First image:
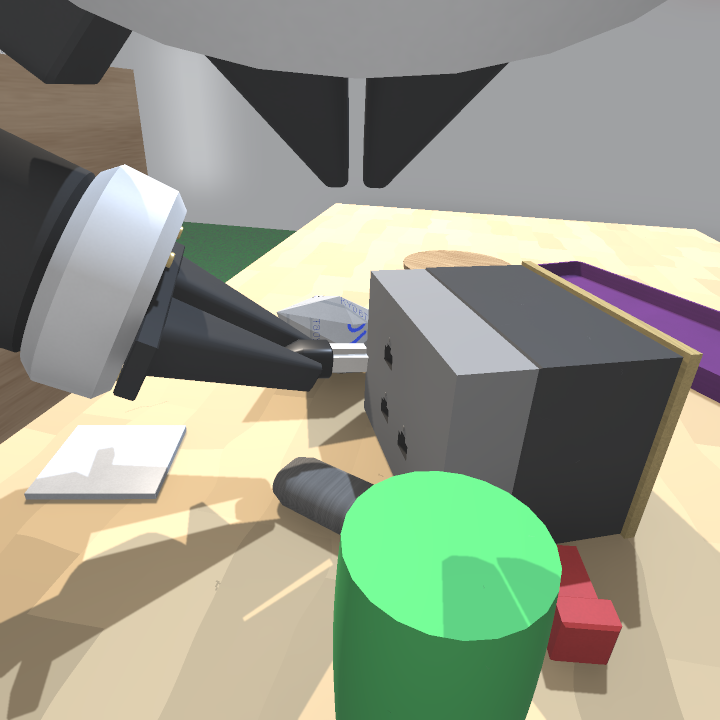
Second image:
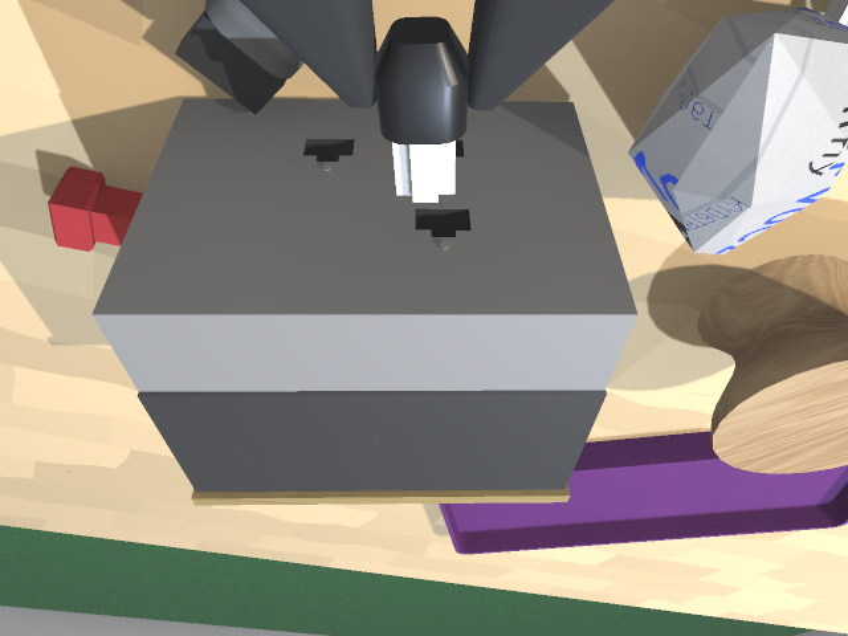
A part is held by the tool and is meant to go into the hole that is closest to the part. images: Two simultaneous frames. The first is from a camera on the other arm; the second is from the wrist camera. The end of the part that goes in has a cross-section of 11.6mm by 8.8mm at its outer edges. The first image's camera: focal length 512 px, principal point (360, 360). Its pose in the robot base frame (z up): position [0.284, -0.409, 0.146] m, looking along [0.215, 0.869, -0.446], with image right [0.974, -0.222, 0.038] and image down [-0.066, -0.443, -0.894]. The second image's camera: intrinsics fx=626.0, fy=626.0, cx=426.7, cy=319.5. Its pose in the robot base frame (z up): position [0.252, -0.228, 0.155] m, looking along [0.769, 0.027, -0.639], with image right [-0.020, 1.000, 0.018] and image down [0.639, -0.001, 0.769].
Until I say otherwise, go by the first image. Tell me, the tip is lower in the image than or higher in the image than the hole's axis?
higher
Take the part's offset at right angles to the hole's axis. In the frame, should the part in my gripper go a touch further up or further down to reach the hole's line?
down
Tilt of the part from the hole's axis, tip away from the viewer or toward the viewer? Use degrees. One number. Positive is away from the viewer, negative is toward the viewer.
5
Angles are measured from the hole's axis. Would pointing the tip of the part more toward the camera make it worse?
No
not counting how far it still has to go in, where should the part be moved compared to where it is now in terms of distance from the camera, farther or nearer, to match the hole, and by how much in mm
farther, 4.8 mm
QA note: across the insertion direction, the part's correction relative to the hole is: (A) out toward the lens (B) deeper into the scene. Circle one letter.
B
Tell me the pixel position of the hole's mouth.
(388, 357)
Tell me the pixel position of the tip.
(364, 358)
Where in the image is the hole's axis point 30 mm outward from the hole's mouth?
(318, 362)
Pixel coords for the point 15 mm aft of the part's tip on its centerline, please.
(328, 358)
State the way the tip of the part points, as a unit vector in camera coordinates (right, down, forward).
[0.96, -0.02, 0.29]
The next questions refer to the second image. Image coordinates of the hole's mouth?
(442, 219)
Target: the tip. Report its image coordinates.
(425, 184)
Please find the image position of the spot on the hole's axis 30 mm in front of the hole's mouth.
(449, 94)
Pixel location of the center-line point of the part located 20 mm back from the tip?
(422, 98)
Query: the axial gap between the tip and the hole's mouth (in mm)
11.7
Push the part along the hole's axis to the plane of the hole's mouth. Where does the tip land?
(424, 227)
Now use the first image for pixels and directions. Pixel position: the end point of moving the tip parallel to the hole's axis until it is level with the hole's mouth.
(391, 356)
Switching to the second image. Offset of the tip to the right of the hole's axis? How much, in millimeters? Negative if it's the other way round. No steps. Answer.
-3.8
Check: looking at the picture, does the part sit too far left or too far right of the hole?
Too far left
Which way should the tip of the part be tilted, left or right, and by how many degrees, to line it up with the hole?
Left, 3 degrees
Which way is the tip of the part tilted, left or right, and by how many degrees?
Right, 3 degrees
